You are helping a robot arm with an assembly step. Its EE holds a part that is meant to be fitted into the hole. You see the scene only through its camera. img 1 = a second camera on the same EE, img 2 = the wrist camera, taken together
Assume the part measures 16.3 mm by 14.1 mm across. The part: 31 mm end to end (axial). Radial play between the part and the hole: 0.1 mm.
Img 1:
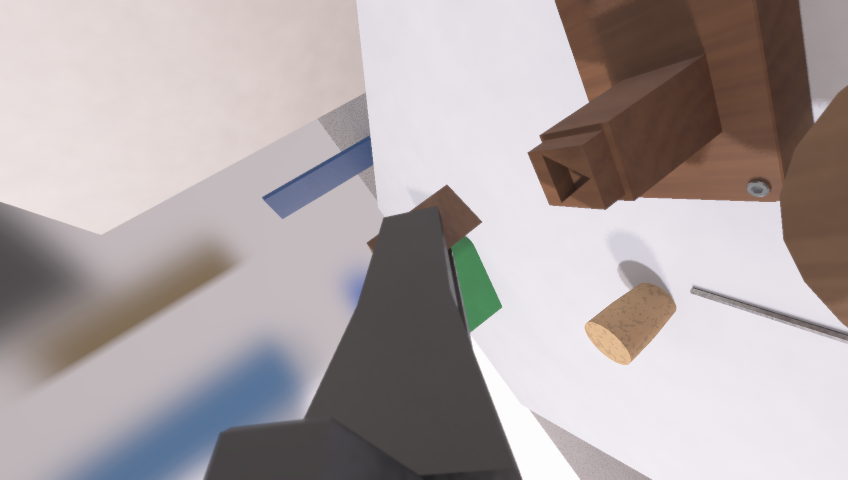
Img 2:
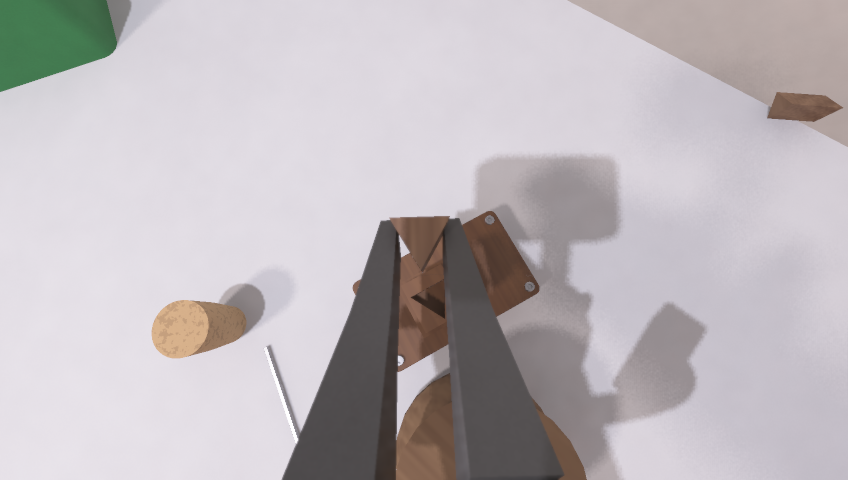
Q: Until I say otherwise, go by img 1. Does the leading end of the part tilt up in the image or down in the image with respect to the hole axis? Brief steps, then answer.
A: Leading end at (461, 209)
10 mm back along its center line: (438, 227)
If it were straight, that would be at (436, 226)
The difference has a component of 1.7 px down in the image
At about 3.22 px/mm, that's 1.7 / 3.22 = 0.5 mm
Its tail end leans asin(0.5 / 10) = 3° that way, so its leading end points up in the image
Answer: Up

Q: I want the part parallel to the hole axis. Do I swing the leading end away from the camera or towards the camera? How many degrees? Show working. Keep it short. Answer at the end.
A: Leading end at (461, 209)
10 mm back along its center line: (438, 227)
If it were straight, that would be at (436, 226)
The difference has a component of 0.4 px towards the camera
At about 0.9 px/mm, that's 0.4 / 0.9 = 0.4 mm
Its tail end leans asin(0.4 / 10) = 2° that way, so its leading end points away from the camera
Answer: 2 degrees towards

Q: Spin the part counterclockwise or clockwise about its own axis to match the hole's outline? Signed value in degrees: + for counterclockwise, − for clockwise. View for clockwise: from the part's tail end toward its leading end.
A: 27

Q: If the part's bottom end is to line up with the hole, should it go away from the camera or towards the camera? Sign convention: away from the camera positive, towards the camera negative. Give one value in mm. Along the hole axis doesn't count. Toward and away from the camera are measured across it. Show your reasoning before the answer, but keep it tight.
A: Leading end at (461, 209), hole at (563, 179)
Gap along the axis ≈ 25.4 mm
Pushed straight in, it lands at (521, 169)
Its miss has a component of 28.5 px away from the camera
Scale that way ≈ 1.94 px/mm
Offset = 28.5 / 1.94 = 14.7 mm
Answer: -14.7
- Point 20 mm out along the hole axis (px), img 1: (512, 215)
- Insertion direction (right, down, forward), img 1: [0.80, -0.55, 0.22]
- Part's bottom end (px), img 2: (421, 246)
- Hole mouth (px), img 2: (433, 298)
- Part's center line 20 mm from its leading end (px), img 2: (420, 239)
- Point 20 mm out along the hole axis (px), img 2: (434, 296)
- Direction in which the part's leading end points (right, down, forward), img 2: [0.01, 0.12, 0.99]
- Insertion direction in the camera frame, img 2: [0.01, 0.19, 0.98]
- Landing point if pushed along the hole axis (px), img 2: (422, 256)
